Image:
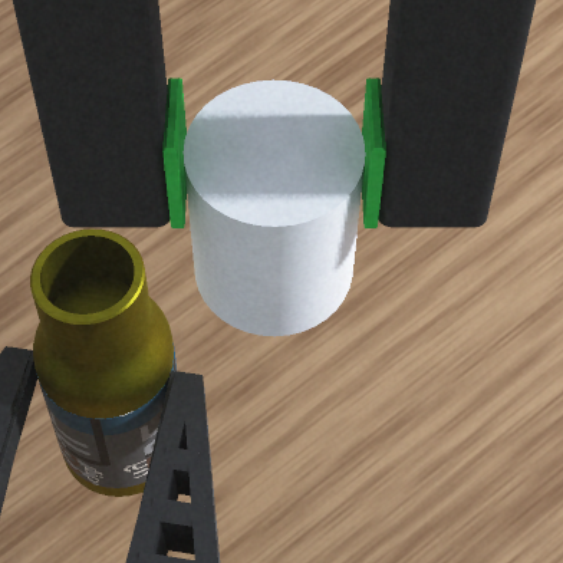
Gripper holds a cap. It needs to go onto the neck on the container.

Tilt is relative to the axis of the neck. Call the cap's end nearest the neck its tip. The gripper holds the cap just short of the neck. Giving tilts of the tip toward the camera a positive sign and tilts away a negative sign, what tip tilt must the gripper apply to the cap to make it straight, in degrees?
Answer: +3°
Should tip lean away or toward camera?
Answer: toward
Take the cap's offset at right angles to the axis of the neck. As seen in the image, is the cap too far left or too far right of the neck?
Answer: Too far right
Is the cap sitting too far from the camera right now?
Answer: No
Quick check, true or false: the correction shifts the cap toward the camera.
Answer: False
